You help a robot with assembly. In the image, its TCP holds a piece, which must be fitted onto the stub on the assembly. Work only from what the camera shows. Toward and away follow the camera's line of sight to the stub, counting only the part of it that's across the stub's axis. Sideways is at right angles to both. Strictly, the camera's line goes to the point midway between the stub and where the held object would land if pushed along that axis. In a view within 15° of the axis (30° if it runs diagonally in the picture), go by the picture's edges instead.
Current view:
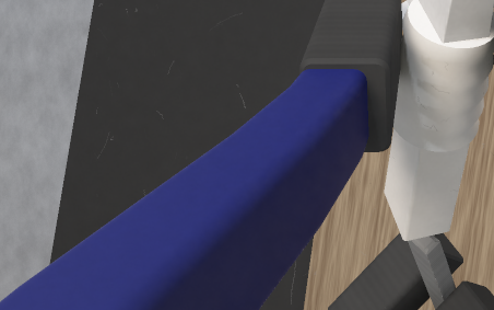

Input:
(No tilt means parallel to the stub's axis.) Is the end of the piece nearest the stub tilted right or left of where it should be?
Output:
left
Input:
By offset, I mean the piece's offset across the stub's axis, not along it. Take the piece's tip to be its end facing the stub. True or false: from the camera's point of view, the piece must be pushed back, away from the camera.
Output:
True
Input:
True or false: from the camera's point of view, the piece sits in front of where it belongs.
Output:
True
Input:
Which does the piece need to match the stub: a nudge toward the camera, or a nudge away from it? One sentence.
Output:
It needs a nudge away from the camera.
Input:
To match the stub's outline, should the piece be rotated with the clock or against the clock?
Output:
against
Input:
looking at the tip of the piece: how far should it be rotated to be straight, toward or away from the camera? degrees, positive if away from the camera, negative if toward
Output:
+5°
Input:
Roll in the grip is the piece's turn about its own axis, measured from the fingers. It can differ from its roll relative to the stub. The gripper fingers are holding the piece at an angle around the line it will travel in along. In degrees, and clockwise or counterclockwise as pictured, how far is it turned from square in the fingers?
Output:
21 degrees, counterclockwise
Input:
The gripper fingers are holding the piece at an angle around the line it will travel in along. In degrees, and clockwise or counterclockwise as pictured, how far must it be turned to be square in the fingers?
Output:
21 degrees, clockwise
